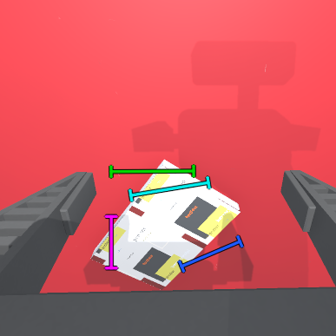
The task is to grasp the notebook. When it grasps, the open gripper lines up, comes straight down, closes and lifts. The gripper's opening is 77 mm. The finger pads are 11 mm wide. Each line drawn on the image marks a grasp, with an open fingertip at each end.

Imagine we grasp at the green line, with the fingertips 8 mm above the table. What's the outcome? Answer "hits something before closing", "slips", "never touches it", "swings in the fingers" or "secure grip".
slips
